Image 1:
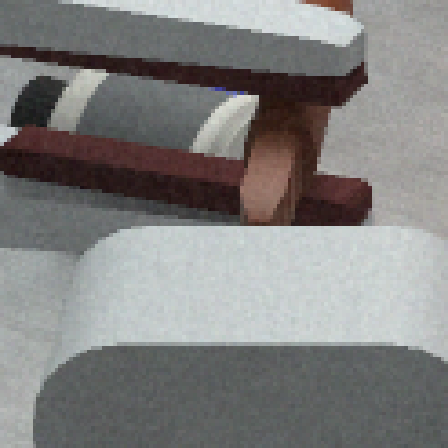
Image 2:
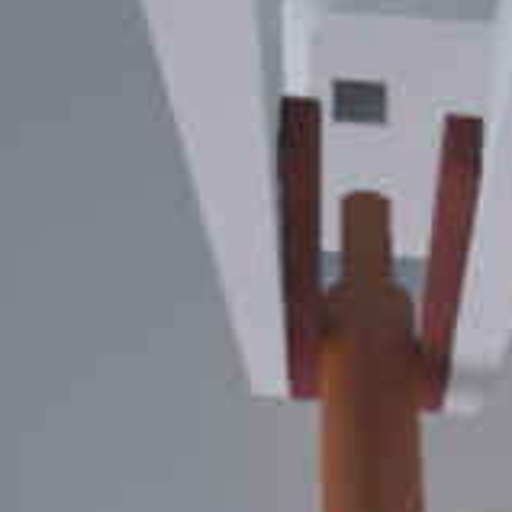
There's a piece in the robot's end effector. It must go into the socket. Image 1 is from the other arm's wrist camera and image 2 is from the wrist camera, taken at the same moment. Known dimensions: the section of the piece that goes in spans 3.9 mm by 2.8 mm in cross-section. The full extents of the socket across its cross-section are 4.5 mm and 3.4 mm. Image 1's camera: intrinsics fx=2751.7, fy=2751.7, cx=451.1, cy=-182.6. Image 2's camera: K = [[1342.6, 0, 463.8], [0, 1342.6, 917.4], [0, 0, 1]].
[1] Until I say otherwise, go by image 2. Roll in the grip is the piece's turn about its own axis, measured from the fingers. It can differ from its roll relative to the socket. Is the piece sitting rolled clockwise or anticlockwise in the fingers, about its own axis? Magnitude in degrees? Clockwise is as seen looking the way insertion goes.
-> anticlockwise, 2 degrees

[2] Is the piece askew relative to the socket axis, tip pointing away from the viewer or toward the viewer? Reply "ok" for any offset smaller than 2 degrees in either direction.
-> toward

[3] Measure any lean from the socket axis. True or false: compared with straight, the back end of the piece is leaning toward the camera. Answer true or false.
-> false

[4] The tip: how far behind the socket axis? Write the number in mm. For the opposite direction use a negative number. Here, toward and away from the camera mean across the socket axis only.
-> 1.2

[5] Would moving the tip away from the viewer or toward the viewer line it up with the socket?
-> toward

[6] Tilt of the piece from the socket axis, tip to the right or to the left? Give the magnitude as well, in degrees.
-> left, 2 degrees
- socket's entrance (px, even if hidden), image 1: [226, 309]
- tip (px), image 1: [258, 234]
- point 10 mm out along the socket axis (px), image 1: [238, 232]
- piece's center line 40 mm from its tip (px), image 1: [320, 16]
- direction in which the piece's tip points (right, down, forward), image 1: [-0.05, 0.27, -0.96]
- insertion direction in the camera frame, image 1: [0.00, 0.31, -0.95]
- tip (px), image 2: [364, 197]
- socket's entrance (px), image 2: [360, 103]
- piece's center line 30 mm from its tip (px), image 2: [372, 484]
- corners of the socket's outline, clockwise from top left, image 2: [332, 79], [388, 83], [387, 125], [333, 122]
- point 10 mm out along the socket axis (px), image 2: [358, 176]
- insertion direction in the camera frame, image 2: [-0.02, -0.87, 0.49]
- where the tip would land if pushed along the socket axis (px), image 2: [366, 117]
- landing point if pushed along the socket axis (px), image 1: [246, 317]
